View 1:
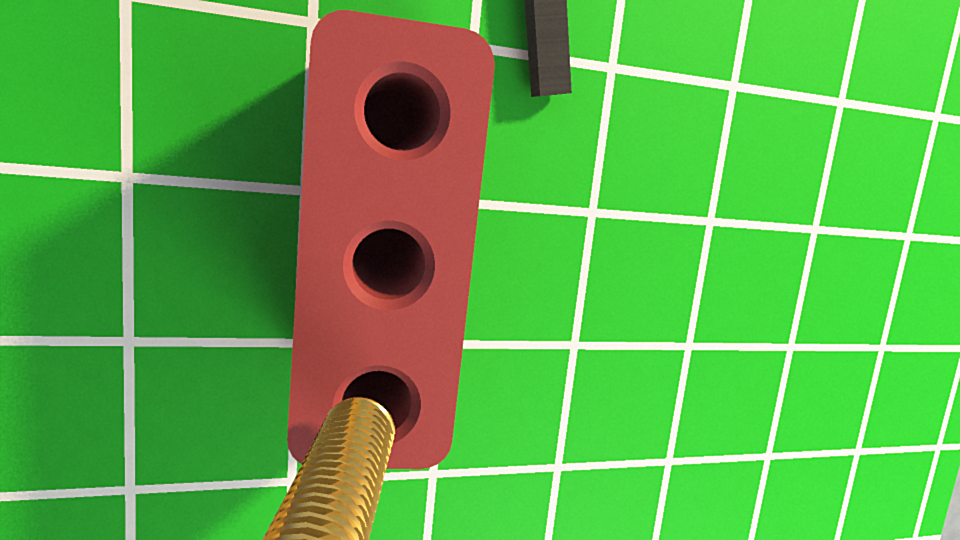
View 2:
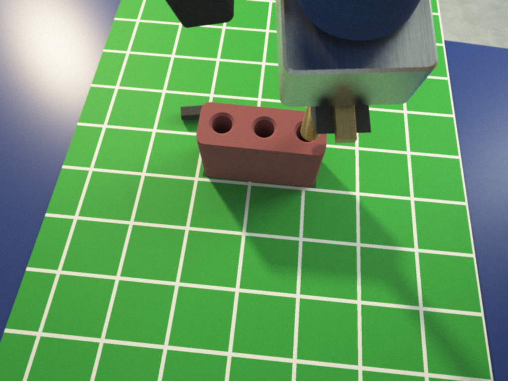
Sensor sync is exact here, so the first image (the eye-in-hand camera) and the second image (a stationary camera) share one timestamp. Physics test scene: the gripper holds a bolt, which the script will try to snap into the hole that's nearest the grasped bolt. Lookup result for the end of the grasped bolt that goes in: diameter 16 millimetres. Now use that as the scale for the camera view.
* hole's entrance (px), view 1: (377, 406)
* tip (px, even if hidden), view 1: (359, 429)
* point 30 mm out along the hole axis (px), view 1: (383, 470)
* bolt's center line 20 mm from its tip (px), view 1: (342, 474)
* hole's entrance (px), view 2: (306, 131)
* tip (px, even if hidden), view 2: (310, 131)
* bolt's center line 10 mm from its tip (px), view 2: (312, 126)
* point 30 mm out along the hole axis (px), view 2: (311, 110)
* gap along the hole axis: 7.5 mm
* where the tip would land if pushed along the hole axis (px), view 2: (309, 136)
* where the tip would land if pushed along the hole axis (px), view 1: (359, 415)

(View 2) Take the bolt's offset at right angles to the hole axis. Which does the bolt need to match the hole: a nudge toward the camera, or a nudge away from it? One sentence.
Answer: It needs a nudge away from the camera.

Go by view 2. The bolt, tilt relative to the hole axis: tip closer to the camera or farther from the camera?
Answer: farther

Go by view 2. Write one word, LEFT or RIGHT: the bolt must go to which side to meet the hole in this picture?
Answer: LEFT

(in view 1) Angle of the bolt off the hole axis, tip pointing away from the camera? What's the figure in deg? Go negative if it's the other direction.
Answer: 1

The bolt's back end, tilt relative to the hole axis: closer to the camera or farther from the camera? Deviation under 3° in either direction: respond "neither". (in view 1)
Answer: neither

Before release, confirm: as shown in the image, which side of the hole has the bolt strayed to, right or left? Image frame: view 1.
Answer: Left

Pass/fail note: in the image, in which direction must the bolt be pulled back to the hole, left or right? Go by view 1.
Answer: Right
